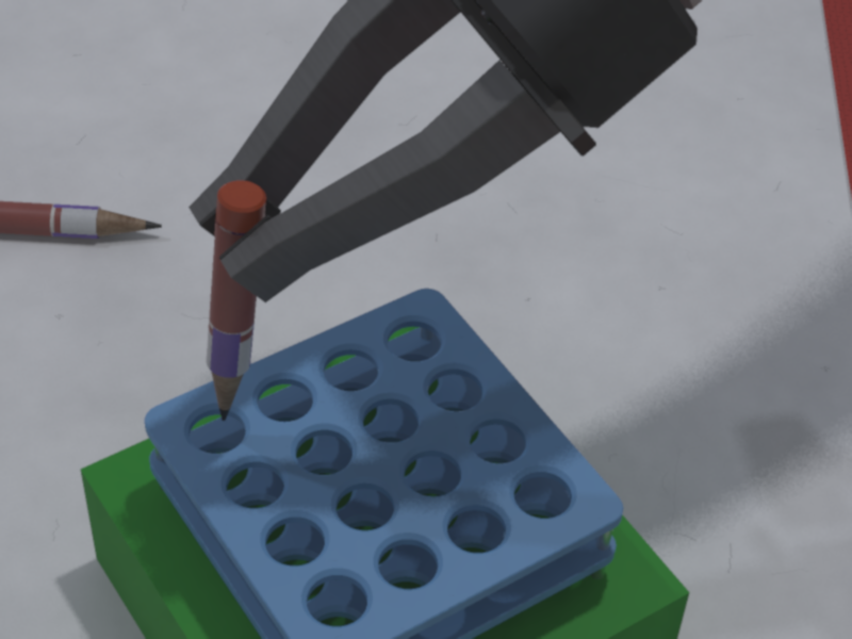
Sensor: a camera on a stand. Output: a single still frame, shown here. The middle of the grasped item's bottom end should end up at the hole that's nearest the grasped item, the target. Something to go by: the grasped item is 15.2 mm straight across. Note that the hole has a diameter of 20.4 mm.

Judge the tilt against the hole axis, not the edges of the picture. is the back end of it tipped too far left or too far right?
right
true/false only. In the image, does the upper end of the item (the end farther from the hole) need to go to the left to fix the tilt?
true
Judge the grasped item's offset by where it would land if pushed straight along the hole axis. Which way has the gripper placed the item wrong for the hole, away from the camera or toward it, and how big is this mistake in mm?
Toward the camera, 1.3 mm.
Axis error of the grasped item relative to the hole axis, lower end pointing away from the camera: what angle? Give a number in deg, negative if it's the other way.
-3
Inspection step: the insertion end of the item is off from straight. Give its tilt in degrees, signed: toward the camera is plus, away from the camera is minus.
3°
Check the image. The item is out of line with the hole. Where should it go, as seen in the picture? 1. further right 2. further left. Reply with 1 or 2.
2
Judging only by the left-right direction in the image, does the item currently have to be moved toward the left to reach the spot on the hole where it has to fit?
Yes
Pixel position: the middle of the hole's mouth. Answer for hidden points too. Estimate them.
(216, 428)
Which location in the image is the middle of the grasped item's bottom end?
(223, 419)
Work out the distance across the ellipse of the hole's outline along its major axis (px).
57
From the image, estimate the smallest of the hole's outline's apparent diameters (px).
44
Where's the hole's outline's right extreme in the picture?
(245, 425)
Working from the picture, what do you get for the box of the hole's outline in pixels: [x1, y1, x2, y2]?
[188, 406, 245, 450]
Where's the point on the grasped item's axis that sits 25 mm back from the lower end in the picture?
(227, 370)
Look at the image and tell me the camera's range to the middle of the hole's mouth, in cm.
63.6 cm
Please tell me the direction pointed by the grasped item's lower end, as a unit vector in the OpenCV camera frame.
[-0.13, 0.71, 0.69]
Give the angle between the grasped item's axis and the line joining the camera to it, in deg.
42
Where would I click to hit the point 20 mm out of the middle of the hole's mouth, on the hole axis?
(213, 392)
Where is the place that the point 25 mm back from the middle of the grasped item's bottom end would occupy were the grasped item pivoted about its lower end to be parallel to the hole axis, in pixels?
(220, 373)
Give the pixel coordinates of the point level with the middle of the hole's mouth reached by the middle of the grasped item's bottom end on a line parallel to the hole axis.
(224, 430)
